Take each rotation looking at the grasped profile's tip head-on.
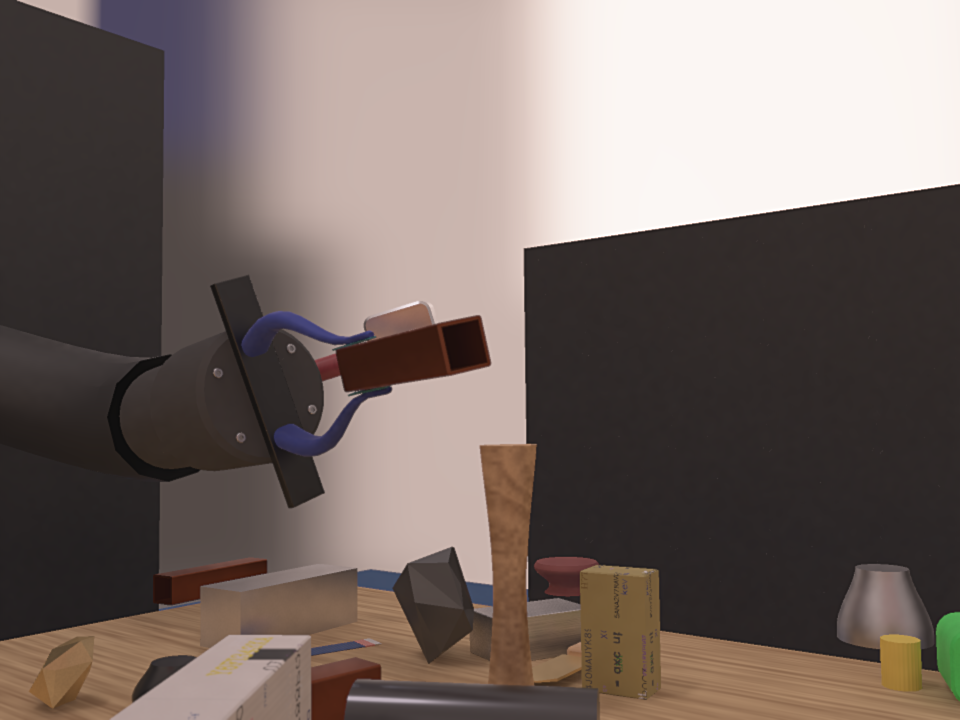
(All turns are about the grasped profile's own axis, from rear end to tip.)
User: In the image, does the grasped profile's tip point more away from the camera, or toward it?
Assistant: Toward

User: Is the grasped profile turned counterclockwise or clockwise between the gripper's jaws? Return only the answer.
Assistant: Clockwise

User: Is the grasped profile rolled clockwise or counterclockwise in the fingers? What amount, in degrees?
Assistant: Clockwise, 7 deg
